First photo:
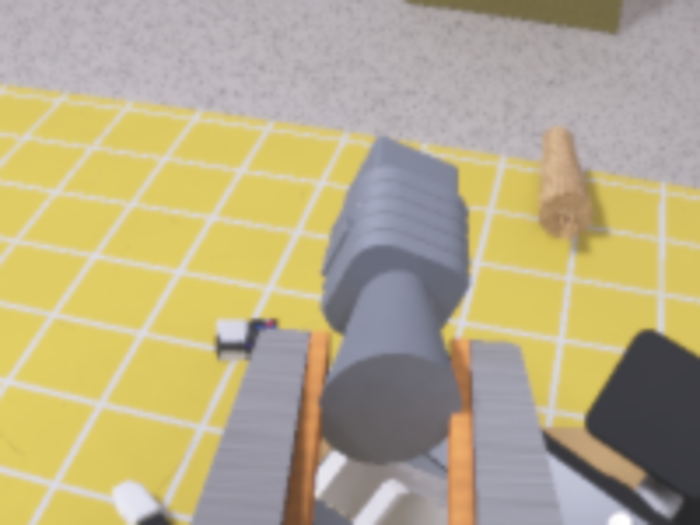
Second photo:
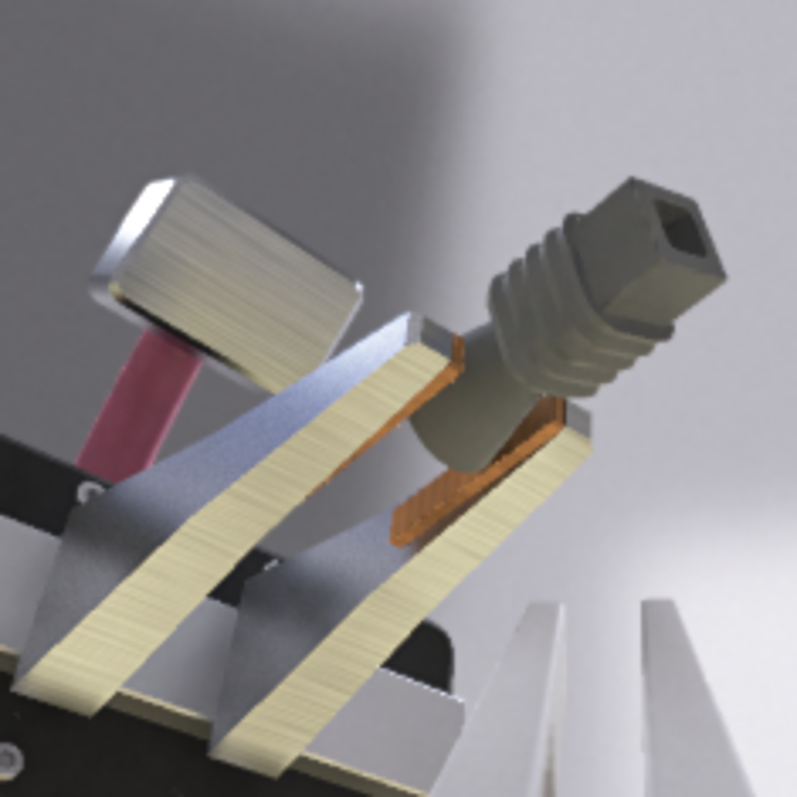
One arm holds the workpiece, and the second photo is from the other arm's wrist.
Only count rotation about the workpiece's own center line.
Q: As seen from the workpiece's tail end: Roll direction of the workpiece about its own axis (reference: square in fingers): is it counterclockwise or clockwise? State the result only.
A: Clockwise

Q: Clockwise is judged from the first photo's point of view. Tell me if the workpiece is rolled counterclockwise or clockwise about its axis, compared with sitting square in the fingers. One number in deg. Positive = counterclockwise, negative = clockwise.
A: -23

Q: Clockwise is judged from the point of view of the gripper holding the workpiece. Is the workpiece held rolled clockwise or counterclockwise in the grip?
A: Clockwise

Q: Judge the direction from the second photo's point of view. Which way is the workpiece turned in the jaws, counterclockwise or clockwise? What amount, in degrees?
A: 23° counterclockwise
